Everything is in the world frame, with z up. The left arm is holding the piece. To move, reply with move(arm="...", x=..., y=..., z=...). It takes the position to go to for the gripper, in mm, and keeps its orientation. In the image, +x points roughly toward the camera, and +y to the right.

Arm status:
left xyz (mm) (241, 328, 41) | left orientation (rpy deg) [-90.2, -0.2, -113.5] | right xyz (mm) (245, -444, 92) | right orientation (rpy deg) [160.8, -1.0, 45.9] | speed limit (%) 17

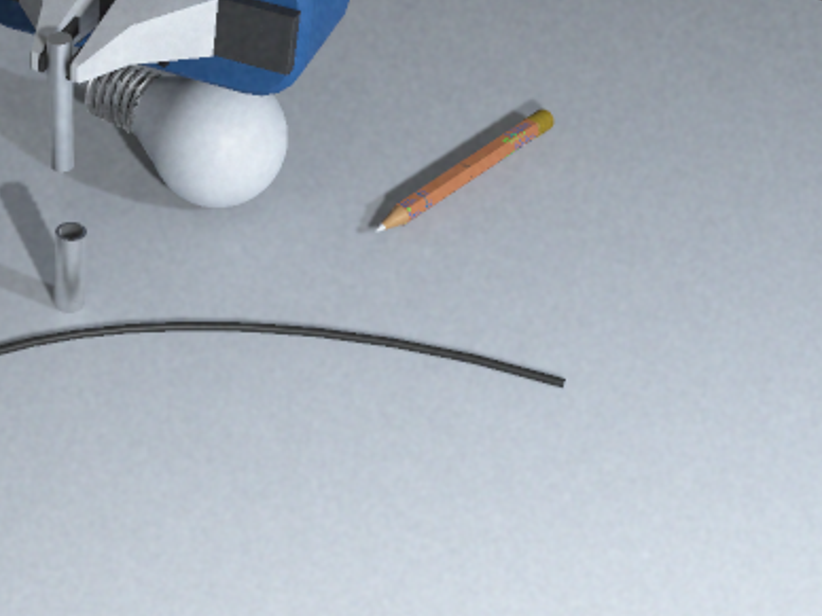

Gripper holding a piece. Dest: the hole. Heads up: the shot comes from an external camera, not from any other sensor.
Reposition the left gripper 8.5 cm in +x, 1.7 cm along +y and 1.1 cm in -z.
move(arm="left", x=326, y=345, z=30)

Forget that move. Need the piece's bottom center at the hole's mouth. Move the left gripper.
move(arm="left", x=244, y=332, z=15)
